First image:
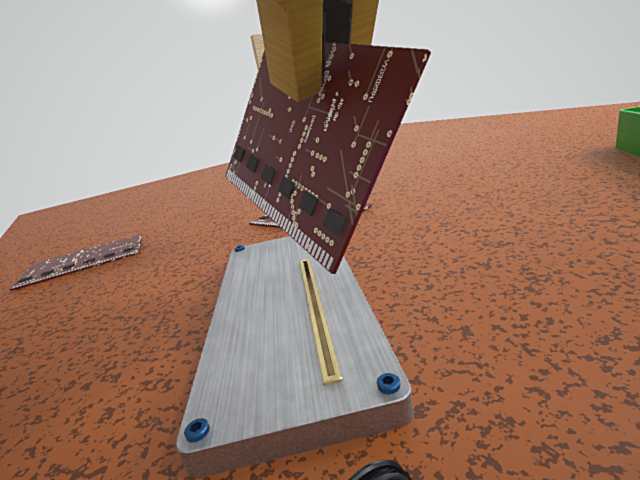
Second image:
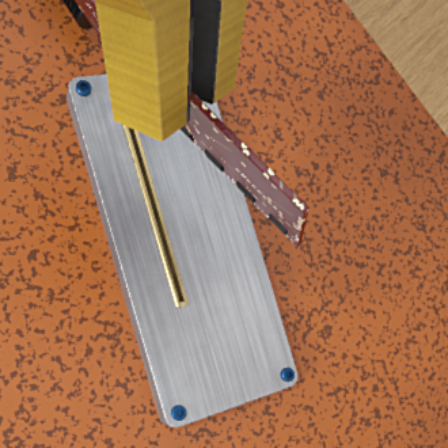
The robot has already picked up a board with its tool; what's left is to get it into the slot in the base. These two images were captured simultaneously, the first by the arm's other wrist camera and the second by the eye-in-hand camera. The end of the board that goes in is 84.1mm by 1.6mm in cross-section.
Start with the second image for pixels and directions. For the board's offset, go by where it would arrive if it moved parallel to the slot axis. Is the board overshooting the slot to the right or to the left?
right
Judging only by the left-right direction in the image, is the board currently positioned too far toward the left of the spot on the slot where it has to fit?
No
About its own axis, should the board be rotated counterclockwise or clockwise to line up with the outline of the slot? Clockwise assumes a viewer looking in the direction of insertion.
Clockwise
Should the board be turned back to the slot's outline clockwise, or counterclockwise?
clockwise
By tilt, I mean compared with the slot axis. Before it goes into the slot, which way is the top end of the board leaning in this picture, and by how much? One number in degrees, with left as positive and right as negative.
30°
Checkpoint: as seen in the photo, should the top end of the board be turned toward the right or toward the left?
right
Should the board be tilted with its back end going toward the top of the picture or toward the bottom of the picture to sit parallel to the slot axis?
Up
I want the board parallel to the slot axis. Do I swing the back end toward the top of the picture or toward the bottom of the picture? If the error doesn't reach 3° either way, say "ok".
Up
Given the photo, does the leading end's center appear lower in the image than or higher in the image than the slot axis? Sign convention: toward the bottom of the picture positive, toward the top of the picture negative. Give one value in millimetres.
-2.5
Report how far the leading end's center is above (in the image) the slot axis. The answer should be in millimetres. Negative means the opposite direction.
+2.5
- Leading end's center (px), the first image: (267, 214)
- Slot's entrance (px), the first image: (314, 302)
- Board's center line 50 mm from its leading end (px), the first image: (318, 69)
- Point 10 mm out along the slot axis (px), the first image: (309, 279)
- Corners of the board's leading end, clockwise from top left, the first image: (226, 178), (229, 179), (331, 271), (327, 270)
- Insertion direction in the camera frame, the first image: [0.18, 0.92, 0.35]
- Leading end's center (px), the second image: (210, 156)
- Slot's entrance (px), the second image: (152, 201)
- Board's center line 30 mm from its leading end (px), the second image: (193, 123)
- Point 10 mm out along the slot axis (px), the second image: (159, 191)
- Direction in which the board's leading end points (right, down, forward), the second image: [0.22, -0.03, 0.98]
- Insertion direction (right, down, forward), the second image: [-0.31, 0.11, 0.94]
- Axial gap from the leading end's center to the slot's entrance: 38.3 mm
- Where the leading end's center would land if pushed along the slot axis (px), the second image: (175, 197)
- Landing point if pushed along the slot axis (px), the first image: (289, 307)
